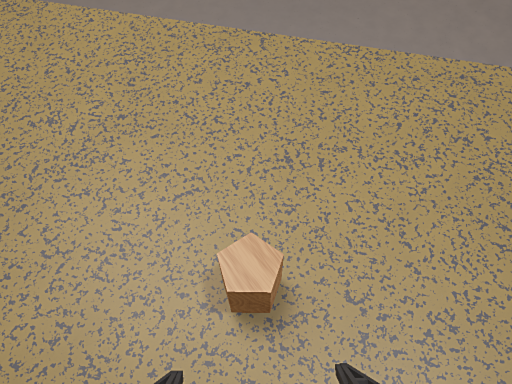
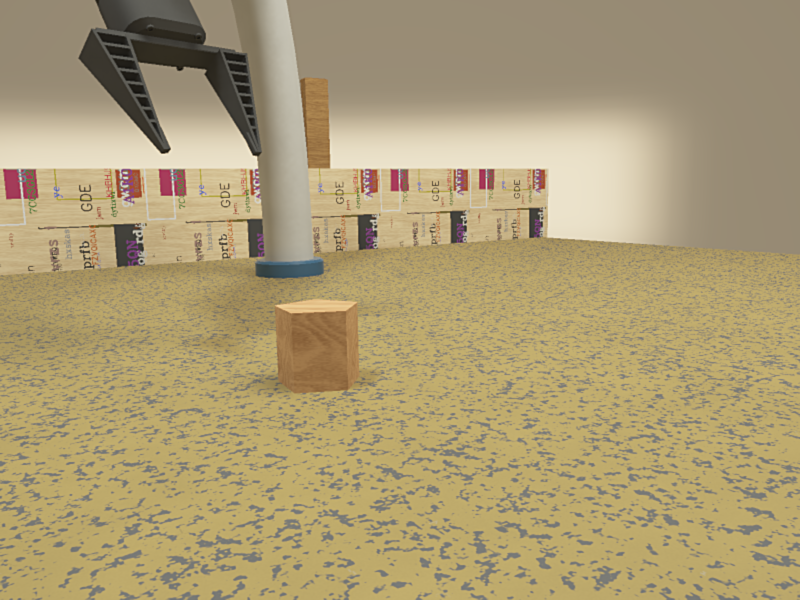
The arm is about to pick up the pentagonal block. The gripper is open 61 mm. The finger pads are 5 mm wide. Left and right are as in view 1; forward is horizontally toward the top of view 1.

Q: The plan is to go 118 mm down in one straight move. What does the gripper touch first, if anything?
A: Nothing
